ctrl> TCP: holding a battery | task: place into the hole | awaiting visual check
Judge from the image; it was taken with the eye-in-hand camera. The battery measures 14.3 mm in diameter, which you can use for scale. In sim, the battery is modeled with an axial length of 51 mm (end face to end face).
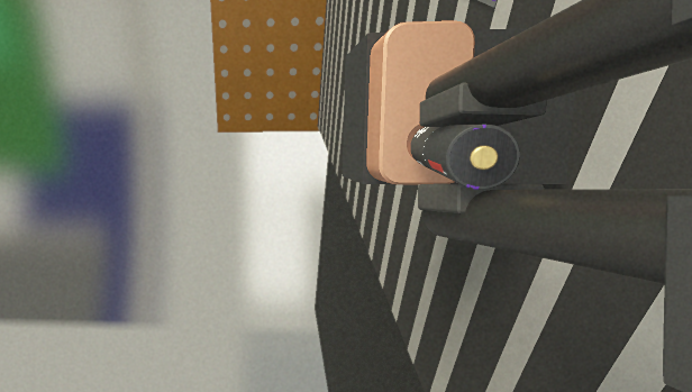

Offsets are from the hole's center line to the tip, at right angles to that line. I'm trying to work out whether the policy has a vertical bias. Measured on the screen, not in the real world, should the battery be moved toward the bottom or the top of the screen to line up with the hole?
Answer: Top
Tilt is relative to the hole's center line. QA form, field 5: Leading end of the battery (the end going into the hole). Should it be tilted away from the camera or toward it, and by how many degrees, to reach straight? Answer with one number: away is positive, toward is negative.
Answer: -12°
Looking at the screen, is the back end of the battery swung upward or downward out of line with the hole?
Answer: downward
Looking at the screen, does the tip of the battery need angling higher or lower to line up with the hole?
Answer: Lower
